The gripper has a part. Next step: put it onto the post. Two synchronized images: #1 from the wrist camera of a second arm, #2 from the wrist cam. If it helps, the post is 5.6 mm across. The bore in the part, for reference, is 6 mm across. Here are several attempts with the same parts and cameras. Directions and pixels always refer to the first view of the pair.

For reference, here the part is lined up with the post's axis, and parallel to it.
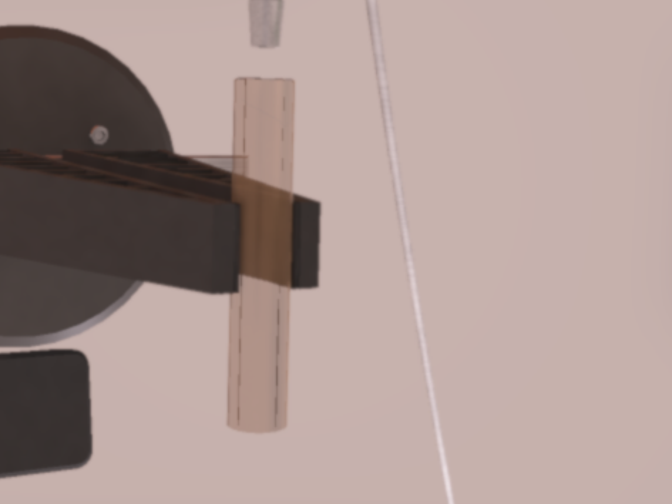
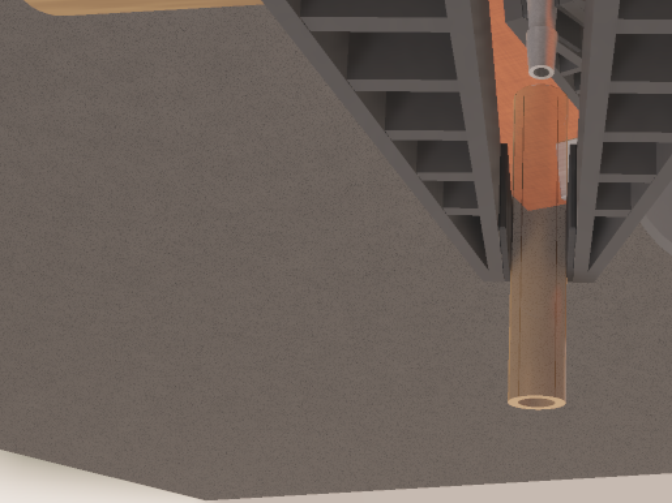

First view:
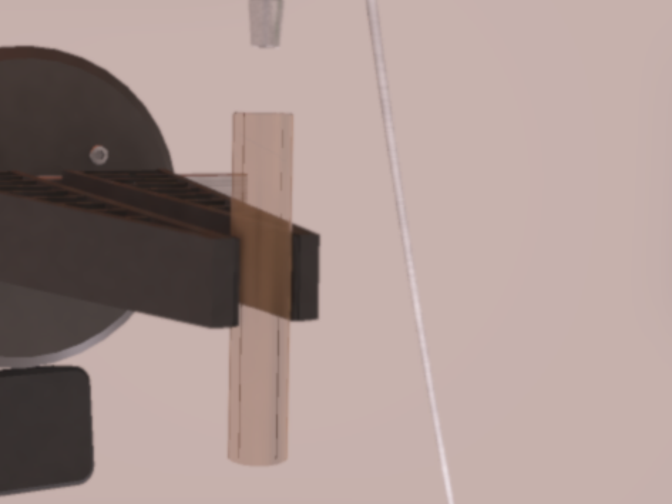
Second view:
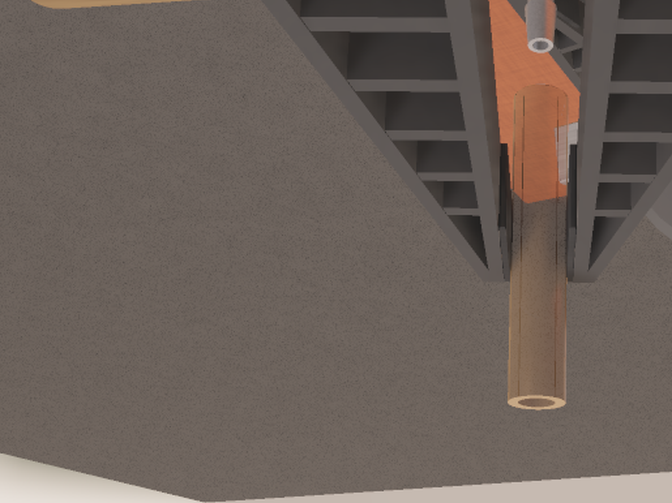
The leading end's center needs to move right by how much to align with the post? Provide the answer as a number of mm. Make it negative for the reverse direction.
0
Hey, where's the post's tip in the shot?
[265, 47]
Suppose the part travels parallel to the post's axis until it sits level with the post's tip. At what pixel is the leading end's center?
[264, 47]

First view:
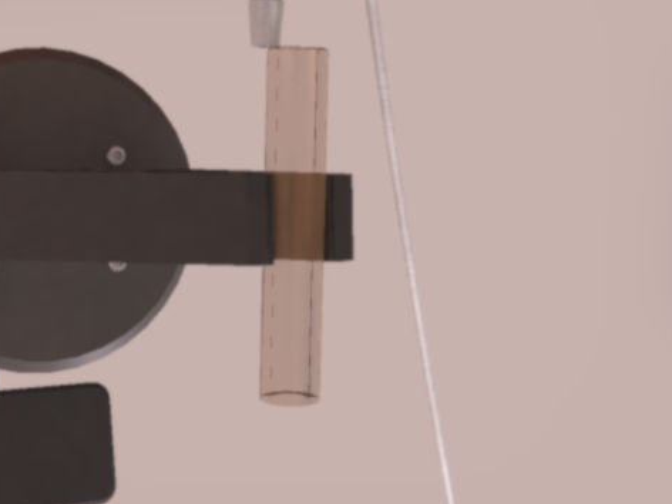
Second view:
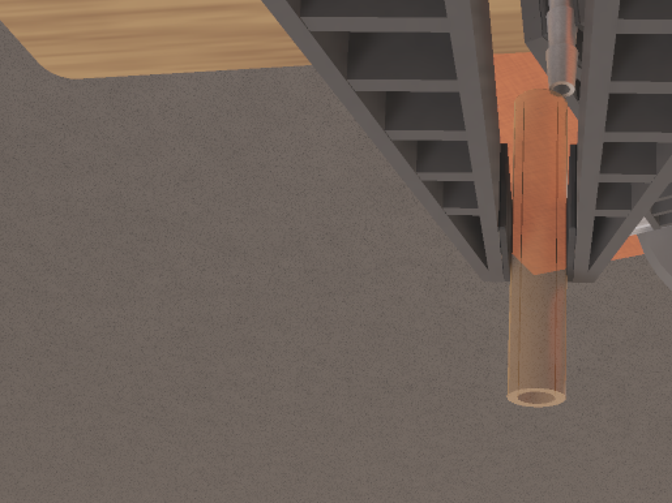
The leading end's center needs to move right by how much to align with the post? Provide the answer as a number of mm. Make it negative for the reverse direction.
-5
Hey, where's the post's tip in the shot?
[265, 47]
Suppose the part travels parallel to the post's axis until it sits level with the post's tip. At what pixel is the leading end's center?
[298, 47]

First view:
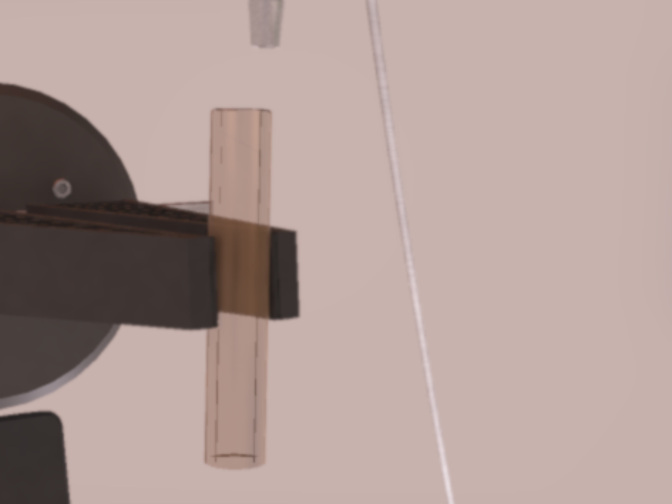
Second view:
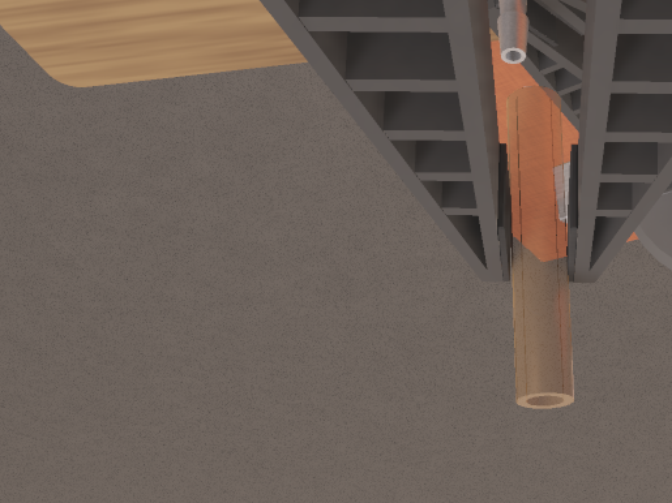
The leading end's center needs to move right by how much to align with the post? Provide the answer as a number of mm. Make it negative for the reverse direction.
3
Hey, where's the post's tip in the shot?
[265, 47]
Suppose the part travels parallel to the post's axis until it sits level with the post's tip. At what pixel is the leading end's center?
[242, 46]

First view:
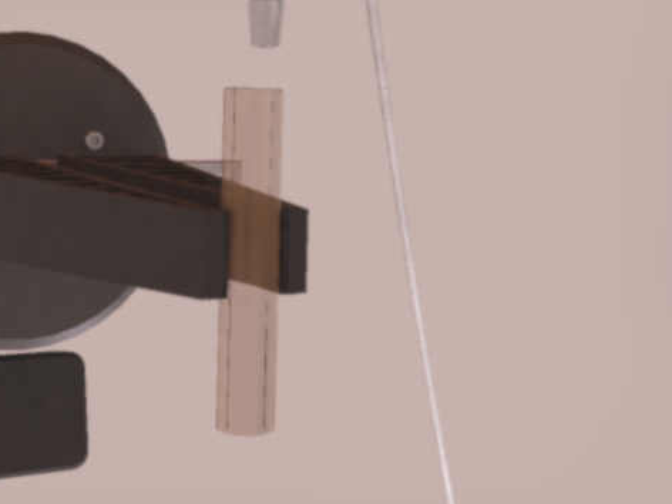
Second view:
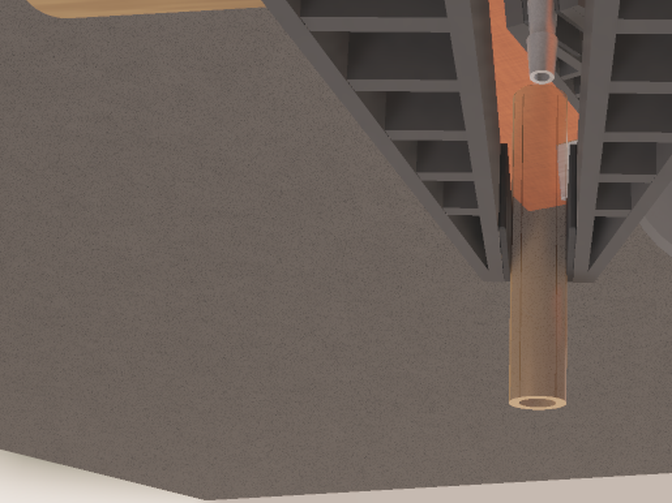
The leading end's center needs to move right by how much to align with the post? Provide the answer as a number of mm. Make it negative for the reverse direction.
2
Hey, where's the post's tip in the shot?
[265, 47]
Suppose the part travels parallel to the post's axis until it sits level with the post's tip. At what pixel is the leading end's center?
[254, 48]

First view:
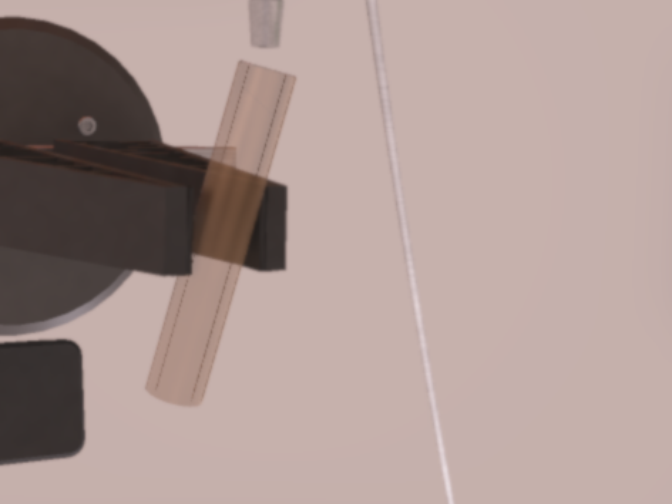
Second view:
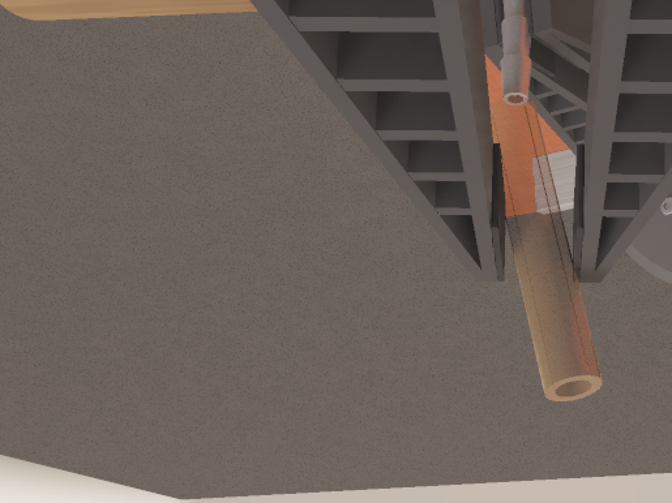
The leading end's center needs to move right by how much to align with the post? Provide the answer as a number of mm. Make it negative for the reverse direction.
0
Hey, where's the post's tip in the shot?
[265, 47]
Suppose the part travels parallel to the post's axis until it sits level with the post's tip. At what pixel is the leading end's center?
[268, 47]
